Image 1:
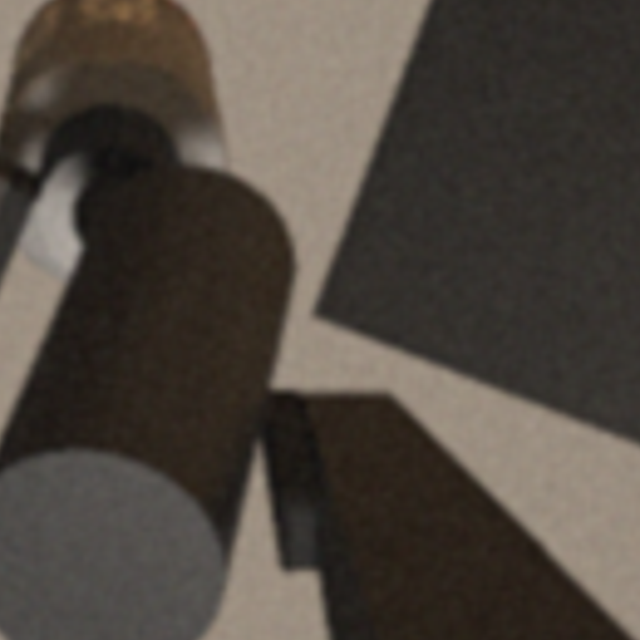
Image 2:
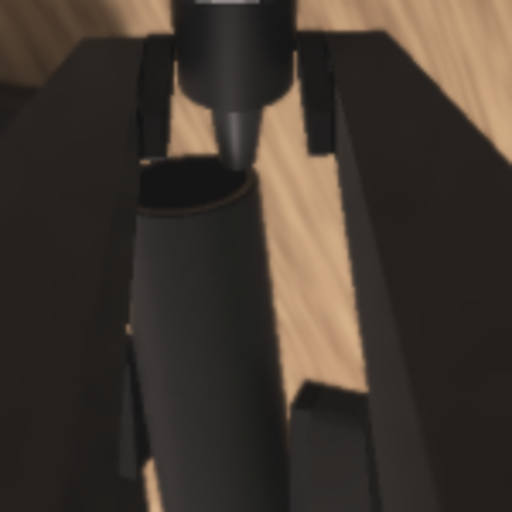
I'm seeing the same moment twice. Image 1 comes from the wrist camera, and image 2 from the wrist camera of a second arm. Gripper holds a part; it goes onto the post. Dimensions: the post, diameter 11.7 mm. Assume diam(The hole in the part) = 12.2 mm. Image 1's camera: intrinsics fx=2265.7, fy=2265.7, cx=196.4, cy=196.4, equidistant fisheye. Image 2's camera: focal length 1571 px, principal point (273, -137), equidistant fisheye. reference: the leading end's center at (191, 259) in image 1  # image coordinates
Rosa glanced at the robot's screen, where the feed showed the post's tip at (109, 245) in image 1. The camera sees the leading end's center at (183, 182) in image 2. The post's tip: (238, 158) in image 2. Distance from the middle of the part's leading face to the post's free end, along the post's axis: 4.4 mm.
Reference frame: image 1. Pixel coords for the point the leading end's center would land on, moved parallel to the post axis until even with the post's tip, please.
(189, 243)
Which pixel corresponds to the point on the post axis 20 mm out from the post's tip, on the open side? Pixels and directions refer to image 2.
(242, 317)
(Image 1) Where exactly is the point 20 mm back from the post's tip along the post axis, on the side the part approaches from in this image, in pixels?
(107, 326)
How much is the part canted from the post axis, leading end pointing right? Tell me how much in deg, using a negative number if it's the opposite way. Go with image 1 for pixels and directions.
+10
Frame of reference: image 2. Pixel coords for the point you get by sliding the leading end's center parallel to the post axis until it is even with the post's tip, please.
(181, 145)
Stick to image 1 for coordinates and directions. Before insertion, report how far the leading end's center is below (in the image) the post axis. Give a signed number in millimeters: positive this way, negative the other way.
0
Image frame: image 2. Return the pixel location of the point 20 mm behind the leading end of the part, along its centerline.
(209, 361)
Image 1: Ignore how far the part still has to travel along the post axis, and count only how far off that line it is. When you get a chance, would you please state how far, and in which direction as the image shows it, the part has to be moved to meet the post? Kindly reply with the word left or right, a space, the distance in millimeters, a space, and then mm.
left 6 mm
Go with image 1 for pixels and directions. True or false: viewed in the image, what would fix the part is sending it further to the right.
False
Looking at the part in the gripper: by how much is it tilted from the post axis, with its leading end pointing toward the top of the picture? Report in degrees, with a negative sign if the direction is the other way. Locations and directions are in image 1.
+11
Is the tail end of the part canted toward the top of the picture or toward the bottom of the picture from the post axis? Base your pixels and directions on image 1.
Down
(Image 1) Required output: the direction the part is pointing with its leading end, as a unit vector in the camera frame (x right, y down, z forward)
[0.14, -0.40, 0.90]
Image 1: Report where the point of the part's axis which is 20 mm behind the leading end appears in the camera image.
(145, 401)
